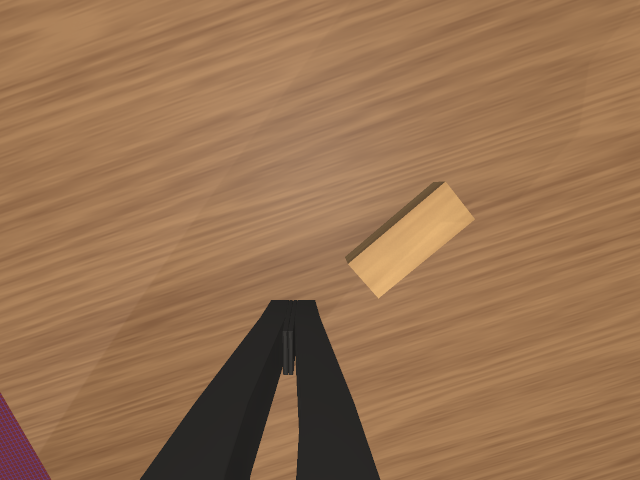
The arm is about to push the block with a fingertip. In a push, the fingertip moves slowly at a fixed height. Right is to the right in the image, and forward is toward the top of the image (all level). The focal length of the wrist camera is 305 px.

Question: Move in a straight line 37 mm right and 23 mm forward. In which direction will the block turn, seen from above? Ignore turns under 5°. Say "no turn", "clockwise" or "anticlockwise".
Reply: no turn
